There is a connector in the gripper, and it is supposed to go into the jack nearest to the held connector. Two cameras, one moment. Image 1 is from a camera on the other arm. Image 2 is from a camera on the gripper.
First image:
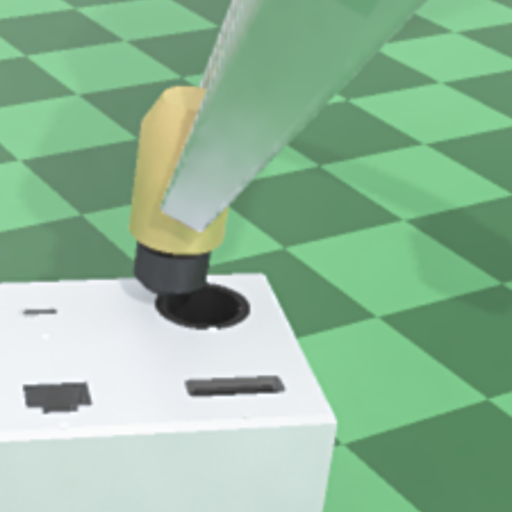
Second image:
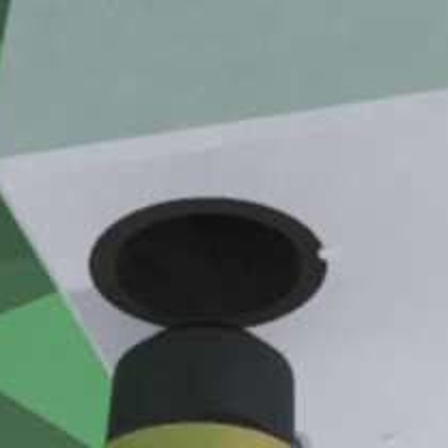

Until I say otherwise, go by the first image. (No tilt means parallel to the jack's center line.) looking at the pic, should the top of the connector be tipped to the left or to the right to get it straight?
left
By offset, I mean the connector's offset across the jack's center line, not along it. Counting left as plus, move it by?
-8.6 mm
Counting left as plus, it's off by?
8.6 mm
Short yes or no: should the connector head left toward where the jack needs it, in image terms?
No
